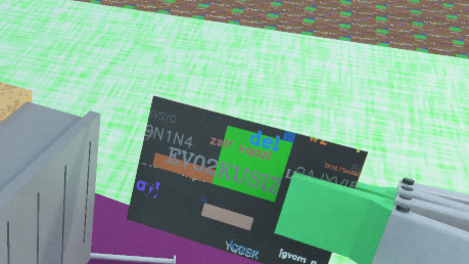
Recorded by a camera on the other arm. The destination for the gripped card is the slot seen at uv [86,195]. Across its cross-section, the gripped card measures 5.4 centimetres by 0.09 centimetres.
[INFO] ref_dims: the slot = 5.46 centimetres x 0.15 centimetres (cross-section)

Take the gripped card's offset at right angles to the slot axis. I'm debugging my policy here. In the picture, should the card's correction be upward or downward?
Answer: Downward
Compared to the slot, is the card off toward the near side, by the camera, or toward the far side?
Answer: Toward the near side, 12 mm.
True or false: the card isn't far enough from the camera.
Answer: True
